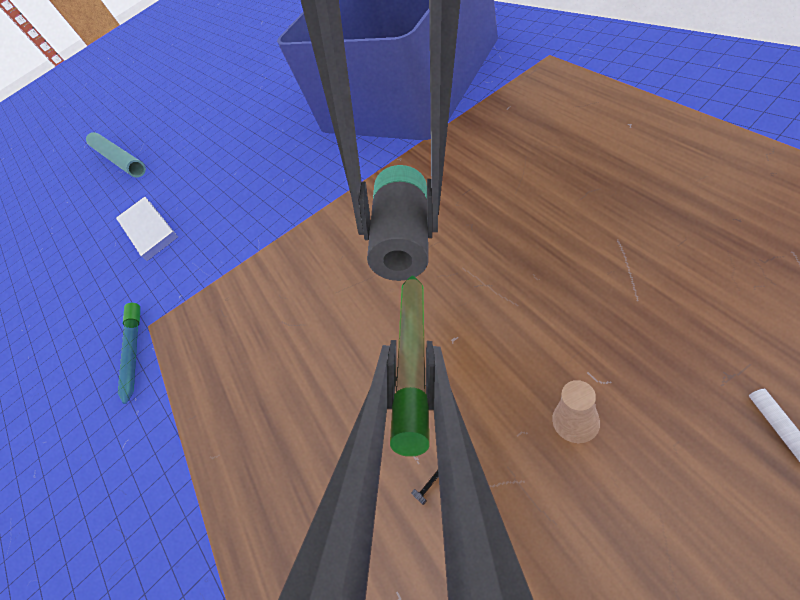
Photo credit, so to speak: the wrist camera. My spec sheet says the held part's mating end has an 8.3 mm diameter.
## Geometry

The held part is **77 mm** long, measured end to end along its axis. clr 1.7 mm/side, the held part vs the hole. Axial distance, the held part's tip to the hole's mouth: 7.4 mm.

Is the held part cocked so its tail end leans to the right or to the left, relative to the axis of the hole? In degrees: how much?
left, 1°
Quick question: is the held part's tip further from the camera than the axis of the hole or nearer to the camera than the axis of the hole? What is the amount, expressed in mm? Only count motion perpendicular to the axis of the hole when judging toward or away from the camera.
further, 1.7 mm
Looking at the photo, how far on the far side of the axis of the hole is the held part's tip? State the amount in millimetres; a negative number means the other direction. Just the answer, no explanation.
+1.7
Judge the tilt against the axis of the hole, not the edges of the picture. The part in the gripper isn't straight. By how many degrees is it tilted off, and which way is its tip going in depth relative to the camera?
15°, tip away from the camera
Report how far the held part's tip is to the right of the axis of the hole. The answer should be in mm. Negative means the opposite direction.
+6.0
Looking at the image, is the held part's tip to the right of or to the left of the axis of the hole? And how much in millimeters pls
right, 6.0 mm
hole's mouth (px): x=397, y=260
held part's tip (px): x=412, y=277
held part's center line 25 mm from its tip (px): x=411, y=317
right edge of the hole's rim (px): x=412, y=261
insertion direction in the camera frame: [0.02, -0.77, 0.64]
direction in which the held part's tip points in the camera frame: [0.03, -0.58, 0.81]
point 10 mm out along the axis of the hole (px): x=397, y=279
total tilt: 15°
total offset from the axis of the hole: 6.2 mm
